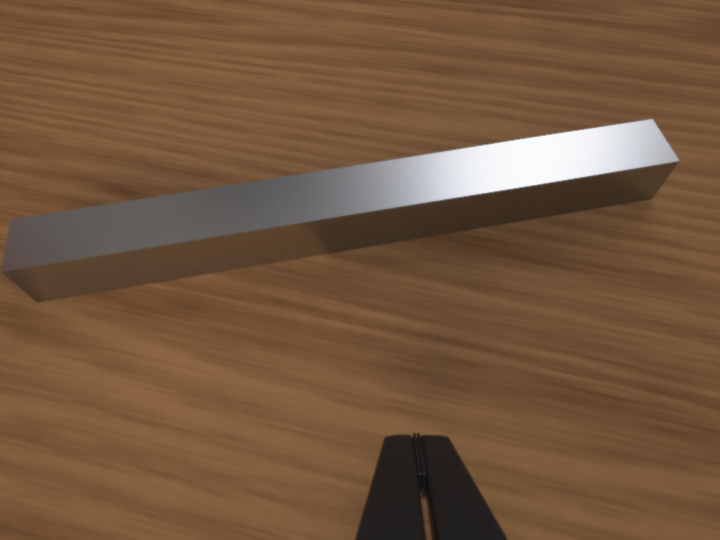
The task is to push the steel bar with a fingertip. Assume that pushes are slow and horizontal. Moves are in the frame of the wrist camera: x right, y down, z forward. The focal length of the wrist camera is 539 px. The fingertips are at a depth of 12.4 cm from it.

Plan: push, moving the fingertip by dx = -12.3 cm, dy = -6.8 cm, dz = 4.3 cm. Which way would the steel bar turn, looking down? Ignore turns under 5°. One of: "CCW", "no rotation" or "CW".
CW

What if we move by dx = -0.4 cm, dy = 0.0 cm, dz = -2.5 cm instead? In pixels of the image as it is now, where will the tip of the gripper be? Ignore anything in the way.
[410, 487]
